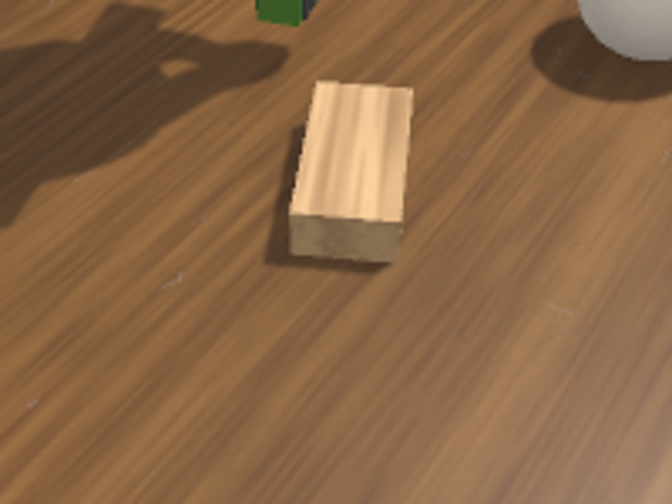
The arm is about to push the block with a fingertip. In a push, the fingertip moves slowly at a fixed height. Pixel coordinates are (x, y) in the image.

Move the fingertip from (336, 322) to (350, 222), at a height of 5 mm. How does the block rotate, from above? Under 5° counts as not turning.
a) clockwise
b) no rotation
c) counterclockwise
b
